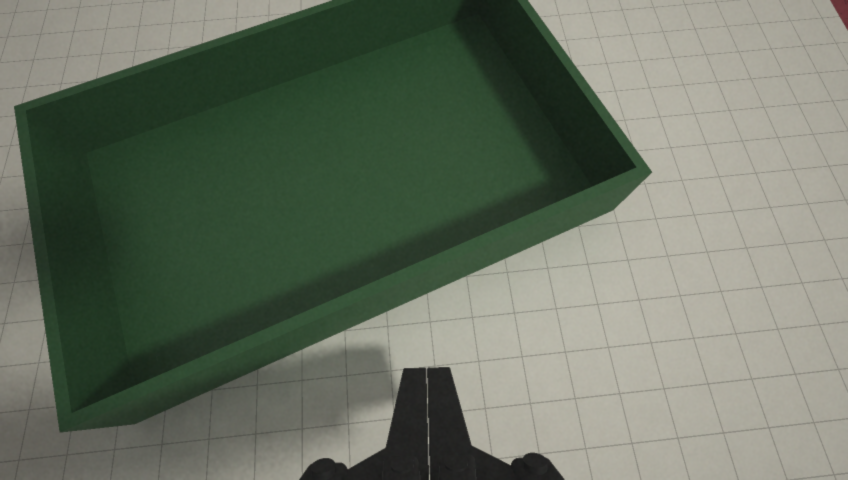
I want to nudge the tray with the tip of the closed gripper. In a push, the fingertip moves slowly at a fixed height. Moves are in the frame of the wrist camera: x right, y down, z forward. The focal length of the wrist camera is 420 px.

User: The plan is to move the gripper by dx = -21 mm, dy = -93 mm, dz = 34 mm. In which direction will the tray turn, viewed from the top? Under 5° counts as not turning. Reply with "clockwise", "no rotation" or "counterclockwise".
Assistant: counterclockwise

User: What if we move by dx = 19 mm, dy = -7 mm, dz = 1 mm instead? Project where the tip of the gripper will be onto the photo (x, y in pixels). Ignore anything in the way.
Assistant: [488, 373]

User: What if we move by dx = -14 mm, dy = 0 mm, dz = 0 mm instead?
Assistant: [381, 396]
